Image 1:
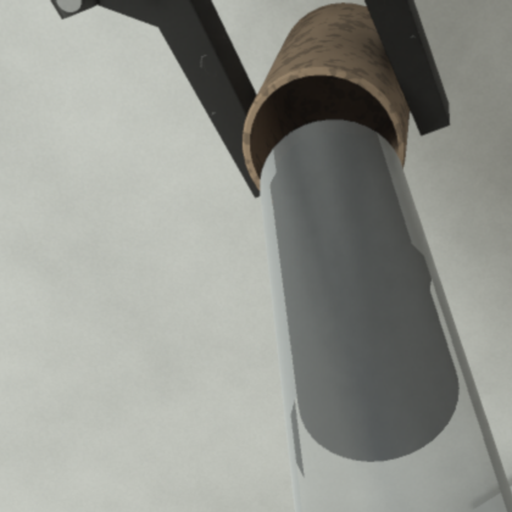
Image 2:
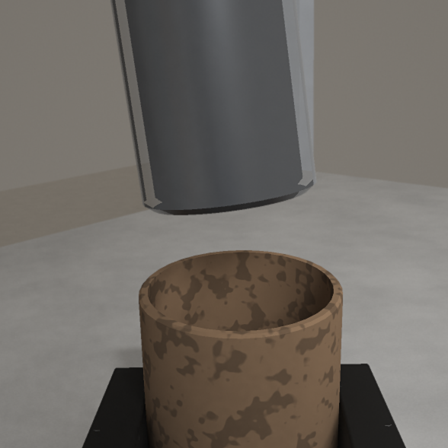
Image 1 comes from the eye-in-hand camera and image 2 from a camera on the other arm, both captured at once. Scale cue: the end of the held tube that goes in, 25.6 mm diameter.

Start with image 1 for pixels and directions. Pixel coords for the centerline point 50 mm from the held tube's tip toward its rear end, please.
(365, 332)
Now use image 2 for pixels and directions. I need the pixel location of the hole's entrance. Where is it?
(240, 287)
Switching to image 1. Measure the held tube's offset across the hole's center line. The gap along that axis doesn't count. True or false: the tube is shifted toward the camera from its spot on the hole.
False
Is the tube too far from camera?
Yes
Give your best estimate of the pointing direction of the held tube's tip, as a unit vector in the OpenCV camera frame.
[-0.20, -0.54, 0.82]
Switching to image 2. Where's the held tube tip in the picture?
(230, 198)
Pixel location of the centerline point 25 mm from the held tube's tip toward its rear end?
(206, 24)
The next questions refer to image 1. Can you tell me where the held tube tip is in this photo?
(332, 185)
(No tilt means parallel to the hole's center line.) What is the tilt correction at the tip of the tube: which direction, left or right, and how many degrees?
Right, 11°
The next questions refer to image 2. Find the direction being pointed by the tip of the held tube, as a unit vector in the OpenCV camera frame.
[0.13, 0.97, 0.19]
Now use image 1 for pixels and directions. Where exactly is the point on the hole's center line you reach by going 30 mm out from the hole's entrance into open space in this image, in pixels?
(308, 203)
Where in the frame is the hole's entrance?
(324, 148)
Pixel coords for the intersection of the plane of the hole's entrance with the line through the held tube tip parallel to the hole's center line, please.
(338, 162)
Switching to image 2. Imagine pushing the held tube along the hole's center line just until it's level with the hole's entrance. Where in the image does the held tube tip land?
(232, 278)
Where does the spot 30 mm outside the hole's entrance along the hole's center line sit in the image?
(237, 85)
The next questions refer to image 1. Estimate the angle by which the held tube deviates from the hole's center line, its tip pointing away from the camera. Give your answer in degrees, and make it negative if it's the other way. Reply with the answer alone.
-3
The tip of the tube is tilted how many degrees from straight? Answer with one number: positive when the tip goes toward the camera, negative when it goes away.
+3°
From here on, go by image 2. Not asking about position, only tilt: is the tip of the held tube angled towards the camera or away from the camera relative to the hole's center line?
towards
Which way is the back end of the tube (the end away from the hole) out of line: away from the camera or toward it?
Away from the camera
